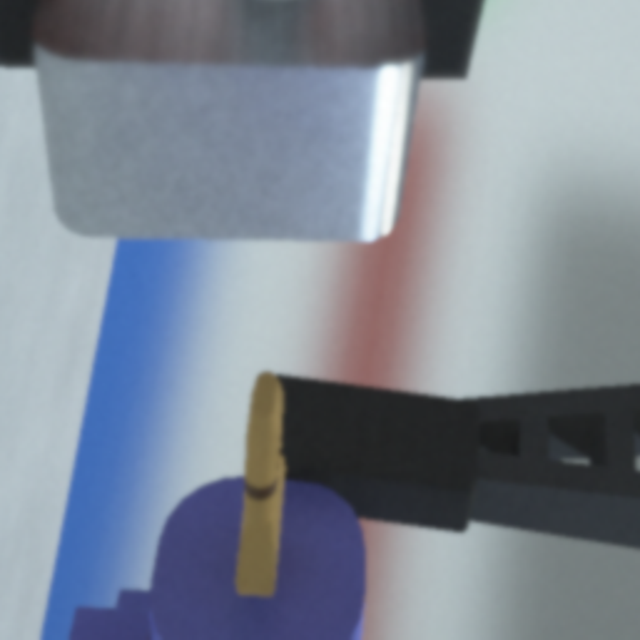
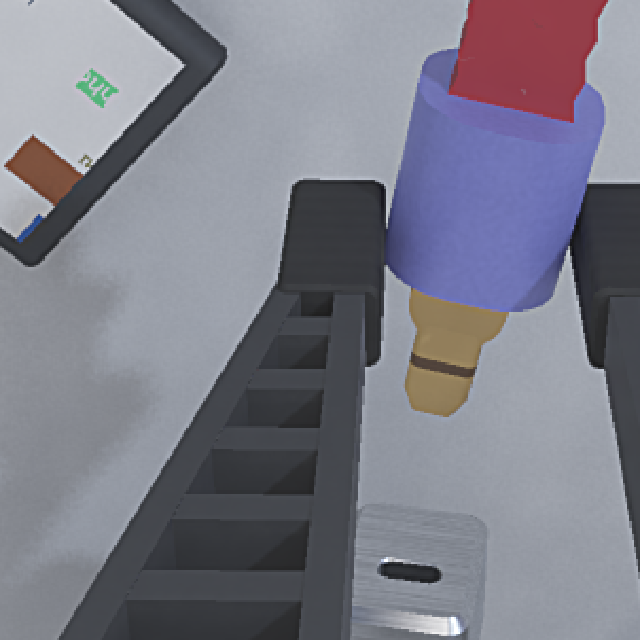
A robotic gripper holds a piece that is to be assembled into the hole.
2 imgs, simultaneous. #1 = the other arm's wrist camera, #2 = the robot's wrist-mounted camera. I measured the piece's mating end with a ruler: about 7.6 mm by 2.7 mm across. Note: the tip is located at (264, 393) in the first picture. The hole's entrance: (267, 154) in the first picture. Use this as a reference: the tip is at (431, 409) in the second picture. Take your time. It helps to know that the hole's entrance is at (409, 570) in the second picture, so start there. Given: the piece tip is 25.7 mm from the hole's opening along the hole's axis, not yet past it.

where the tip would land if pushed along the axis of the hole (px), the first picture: (276, 179)
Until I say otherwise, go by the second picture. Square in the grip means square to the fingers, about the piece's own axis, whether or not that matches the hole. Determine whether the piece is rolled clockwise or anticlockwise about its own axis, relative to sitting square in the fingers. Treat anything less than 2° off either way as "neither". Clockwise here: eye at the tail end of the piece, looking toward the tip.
clockwise
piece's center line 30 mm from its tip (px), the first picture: (258, 623)
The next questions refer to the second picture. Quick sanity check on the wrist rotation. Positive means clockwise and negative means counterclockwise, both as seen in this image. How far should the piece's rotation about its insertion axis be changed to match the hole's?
4°
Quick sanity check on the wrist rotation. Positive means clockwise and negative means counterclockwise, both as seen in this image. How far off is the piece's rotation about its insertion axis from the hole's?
-4°
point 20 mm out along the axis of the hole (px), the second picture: (411, 443)
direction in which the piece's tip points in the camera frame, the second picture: [-0.20, 0.84, 0.50]
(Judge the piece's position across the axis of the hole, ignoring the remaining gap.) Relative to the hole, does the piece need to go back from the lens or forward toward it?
Back from the lens, 1 mm.
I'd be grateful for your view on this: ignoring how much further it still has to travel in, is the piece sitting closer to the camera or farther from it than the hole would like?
closer
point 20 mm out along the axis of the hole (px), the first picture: (259, 327)
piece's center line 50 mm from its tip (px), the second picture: (531, 22)
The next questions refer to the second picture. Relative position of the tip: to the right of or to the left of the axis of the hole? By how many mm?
right, 2 mm
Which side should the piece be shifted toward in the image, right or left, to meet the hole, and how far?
Left, 2 mm
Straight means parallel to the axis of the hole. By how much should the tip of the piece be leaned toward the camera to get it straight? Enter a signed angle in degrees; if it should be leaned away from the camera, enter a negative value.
2°
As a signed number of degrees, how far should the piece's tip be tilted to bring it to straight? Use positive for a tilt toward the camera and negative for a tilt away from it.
+2°
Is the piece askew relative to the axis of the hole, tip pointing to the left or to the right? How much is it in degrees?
left, 10°
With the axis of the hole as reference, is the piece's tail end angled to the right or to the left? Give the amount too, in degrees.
right, 10°
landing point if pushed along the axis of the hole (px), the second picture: (426, 576)
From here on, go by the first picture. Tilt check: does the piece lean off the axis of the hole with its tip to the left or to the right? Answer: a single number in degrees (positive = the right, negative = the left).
-1
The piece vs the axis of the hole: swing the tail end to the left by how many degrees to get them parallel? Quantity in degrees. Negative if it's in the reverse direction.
1
